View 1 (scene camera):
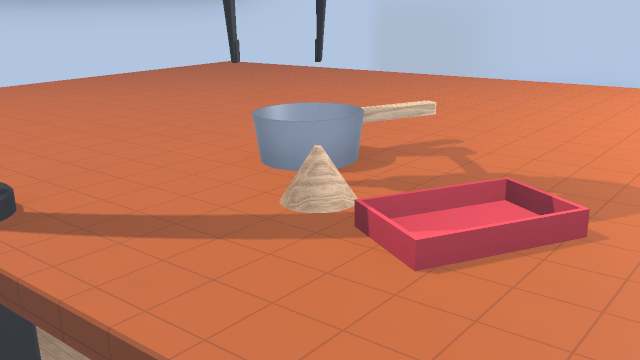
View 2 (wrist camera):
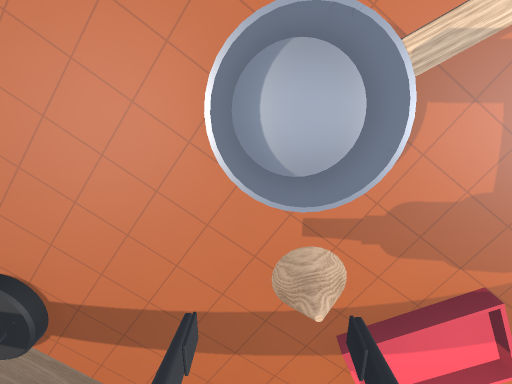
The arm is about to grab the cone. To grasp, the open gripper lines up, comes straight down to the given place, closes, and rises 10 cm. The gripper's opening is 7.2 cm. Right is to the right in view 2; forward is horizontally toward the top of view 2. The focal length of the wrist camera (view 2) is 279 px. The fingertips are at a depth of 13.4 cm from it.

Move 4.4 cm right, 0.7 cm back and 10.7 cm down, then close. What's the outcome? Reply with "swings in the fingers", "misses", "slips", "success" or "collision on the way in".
misses
